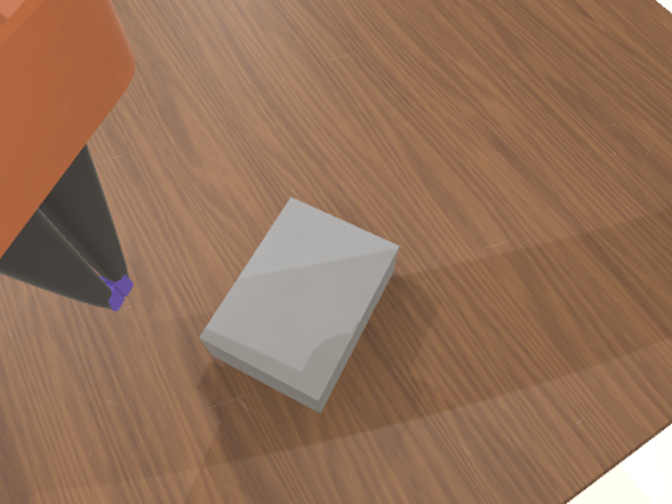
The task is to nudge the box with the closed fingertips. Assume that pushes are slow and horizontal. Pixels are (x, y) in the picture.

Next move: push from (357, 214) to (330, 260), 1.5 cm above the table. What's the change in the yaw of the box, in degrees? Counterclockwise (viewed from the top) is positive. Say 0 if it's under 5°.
0

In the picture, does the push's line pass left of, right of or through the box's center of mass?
Through it

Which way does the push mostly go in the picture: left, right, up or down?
down
